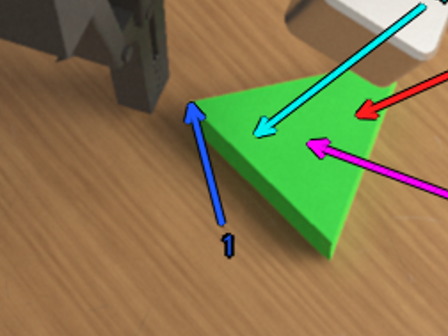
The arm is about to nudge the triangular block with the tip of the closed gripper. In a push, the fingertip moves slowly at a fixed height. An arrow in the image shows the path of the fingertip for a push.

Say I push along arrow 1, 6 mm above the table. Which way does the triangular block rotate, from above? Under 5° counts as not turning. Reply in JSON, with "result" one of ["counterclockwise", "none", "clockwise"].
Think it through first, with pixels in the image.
The push goes from (221, 222) to (191, 105).
In the image, it goes mostly up.
The center of mass is at (306, 142).
The push's line passes left of the center of mass.
Pushing up, left of the center of mass, turns it clockwise.
Answer: {"result": "clockwise"}
